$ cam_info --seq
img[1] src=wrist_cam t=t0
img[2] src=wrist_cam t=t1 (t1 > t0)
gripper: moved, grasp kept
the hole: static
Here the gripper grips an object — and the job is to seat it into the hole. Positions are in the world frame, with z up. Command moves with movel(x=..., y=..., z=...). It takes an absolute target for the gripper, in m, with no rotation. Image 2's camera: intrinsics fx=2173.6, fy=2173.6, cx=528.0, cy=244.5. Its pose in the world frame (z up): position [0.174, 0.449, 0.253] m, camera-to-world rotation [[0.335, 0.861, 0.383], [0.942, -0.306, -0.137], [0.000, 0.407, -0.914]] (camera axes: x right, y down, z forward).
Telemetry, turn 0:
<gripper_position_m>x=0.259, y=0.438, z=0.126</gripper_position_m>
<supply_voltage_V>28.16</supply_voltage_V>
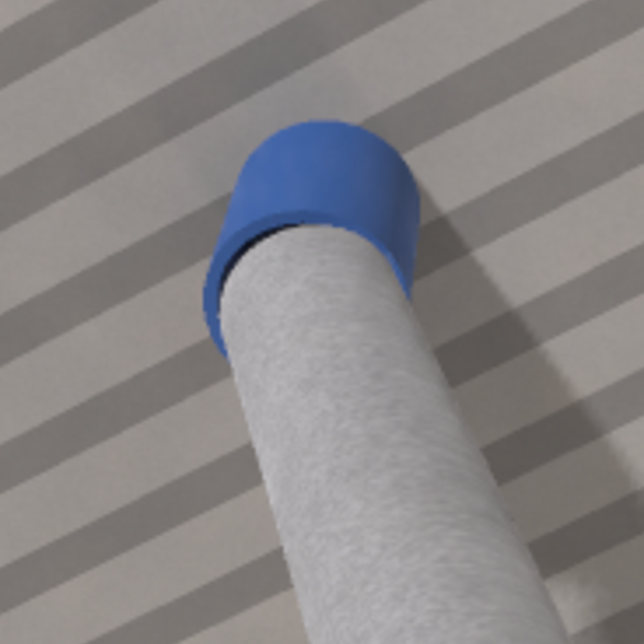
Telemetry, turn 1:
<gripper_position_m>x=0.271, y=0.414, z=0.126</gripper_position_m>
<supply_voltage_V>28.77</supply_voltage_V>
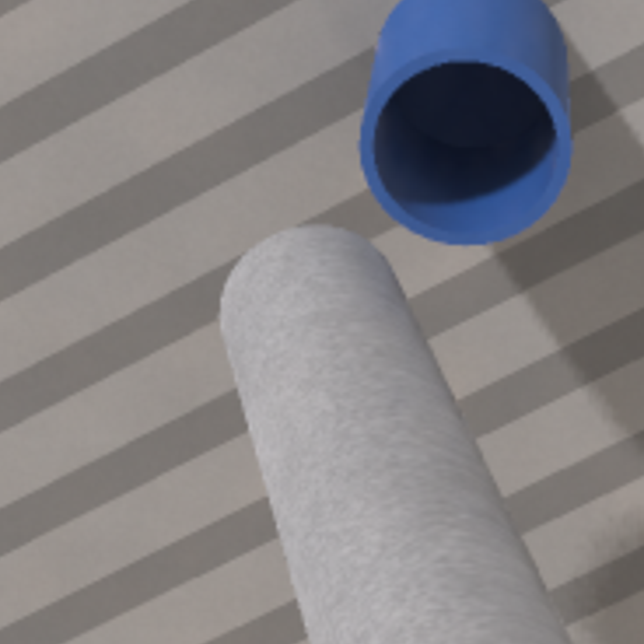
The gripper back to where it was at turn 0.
movel(x=0.259, y=0.438, z=0.126)
